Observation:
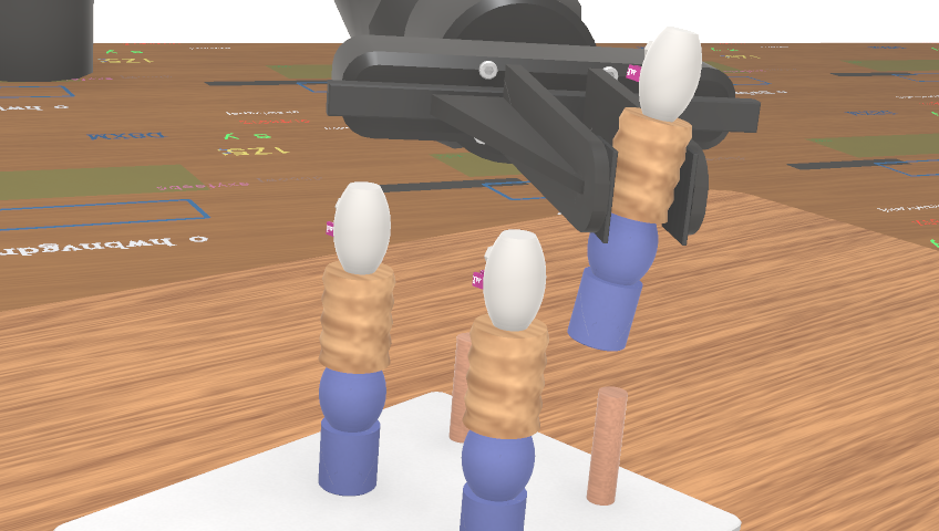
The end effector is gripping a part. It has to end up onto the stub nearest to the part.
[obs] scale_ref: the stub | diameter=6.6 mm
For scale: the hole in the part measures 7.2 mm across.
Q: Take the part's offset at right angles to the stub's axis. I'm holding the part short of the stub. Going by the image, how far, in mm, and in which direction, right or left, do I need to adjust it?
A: 5.2 mm, right
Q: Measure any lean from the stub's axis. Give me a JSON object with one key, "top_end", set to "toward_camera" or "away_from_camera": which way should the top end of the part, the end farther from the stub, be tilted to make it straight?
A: {"top_end": "toward_camera"}
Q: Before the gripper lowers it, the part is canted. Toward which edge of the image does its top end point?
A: Right
